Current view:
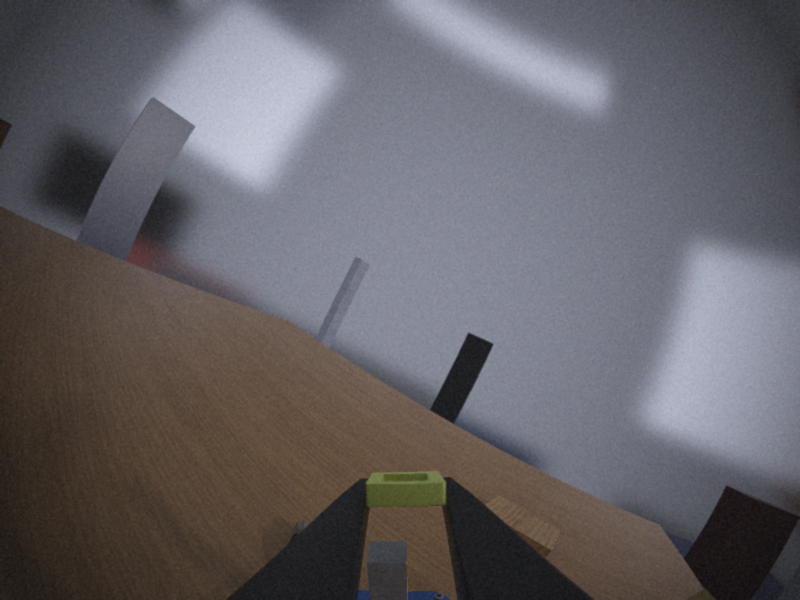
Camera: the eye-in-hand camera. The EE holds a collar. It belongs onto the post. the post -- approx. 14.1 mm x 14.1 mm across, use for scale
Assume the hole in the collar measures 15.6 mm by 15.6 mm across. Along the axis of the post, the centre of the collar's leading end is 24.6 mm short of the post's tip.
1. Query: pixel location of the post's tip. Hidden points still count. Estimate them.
(387, 551)
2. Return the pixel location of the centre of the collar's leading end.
(405, 498)
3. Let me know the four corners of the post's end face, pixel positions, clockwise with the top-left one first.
(370, 540), (406, 541), (406, 563), (366, 562)
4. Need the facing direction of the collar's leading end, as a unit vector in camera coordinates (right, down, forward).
[0.02, 0.94, -0.35]
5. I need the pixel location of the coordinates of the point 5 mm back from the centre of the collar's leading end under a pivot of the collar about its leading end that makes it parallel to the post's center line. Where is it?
(405, 486)
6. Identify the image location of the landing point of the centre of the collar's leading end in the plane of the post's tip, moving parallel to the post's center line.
(406, 551)
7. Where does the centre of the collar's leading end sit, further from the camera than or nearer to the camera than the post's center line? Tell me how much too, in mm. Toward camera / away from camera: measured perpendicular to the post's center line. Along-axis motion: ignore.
0.0 mm
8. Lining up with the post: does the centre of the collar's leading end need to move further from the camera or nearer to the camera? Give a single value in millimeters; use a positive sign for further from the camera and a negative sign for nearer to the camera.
0.0
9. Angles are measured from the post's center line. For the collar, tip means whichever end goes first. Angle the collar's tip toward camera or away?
away
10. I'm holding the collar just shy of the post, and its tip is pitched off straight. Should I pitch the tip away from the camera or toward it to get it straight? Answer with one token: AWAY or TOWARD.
AWAY
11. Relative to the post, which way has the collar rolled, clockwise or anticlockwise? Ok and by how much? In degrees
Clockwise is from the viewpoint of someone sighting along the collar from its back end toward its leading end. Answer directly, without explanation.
Anticlockwise, 1 degree
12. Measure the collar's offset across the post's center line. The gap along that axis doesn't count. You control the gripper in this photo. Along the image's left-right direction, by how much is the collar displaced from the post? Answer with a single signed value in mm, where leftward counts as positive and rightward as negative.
-7.0 mm
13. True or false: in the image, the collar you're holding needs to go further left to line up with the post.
True
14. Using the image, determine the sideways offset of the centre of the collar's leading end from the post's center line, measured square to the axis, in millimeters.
7.0 mm
